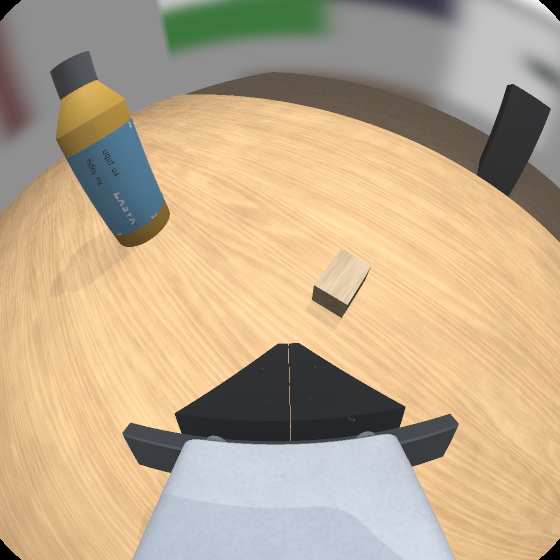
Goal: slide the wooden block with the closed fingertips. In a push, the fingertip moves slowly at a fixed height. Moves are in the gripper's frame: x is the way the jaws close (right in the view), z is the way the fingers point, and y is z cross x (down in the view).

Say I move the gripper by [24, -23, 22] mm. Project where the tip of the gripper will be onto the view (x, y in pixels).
[332, 296]

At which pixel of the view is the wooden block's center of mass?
[341, 282]

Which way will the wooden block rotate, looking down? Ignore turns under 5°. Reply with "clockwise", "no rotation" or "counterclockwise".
no rotation

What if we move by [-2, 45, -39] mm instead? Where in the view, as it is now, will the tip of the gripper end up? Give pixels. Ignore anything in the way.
[287, 479]

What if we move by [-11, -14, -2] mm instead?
[264, 331]

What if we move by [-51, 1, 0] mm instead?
[187, 355]

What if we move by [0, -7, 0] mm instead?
[288, 342]

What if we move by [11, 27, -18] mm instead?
[314, 420]
